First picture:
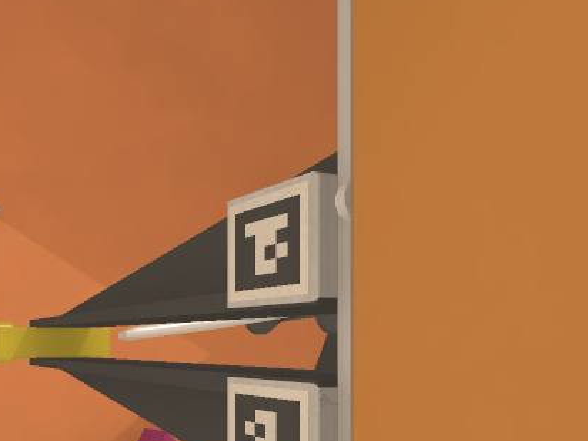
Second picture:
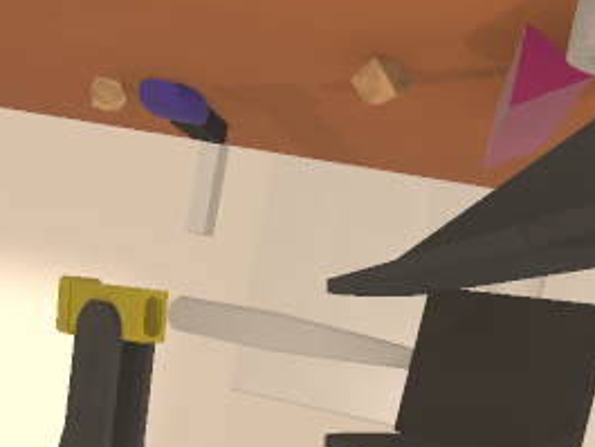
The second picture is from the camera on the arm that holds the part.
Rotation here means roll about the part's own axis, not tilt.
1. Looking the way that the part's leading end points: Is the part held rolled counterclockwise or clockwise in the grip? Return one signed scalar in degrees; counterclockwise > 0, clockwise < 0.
-10
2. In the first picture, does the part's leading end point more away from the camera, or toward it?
Toward
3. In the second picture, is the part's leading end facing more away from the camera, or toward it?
Away
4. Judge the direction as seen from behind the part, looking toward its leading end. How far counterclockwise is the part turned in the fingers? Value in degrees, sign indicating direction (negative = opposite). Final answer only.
-10
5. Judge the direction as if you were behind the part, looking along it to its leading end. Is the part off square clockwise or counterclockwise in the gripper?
Clockwise
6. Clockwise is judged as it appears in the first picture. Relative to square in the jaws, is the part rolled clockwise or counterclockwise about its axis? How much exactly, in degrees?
Counterclockwise, 10°
